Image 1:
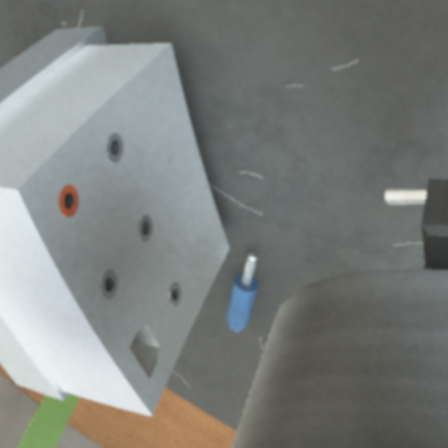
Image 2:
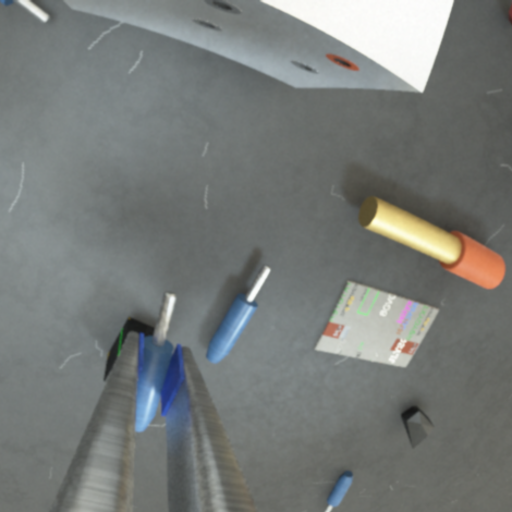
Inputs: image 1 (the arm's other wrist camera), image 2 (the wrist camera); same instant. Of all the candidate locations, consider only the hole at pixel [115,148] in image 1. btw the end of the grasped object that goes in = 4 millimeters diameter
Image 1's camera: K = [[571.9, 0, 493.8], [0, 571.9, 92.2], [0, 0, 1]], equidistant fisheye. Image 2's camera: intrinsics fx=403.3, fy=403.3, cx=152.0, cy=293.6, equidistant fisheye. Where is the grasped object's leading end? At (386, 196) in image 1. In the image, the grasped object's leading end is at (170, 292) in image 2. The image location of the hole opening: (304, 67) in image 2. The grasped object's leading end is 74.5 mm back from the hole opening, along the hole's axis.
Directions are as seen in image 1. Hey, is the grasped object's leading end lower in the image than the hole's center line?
yes
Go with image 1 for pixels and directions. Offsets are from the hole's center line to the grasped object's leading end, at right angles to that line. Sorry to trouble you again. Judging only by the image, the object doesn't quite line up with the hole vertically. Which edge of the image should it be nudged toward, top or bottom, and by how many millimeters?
Top, 8.7 mm
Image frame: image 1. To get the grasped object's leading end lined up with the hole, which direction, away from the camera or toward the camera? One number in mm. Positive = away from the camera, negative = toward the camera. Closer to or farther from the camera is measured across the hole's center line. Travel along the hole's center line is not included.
-6.4
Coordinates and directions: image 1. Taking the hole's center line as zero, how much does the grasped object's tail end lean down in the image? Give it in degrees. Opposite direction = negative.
-2
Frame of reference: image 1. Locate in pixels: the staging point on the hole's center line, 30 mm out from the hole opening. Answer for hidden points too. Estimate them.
(208, 153)
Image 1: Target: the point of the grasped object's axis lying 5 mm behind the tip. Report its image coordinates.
(406, 195)
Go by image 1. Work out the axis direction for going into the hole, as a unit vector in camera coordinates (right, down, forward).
[-1.00, -0.01, -0.01]
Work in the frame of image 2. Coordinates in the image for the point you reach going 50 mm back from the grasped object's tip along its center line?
(138, 420)
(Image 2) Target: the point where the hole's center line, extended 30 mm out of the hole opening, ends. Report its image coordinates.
(264, 166)
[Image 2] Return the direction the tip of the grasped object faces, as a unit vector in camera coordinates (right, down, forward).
[0.21, -0.90, -0.37]
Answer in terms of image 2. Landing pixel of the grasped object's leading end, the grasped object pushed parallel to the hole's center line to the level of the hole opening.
(268, 49)
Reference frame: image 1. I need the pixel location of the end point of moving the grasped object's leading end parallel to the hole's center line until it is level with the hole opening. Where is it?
(127, 181)
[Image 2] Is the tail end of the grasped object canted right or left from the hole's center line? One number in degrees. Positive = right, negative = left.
+8
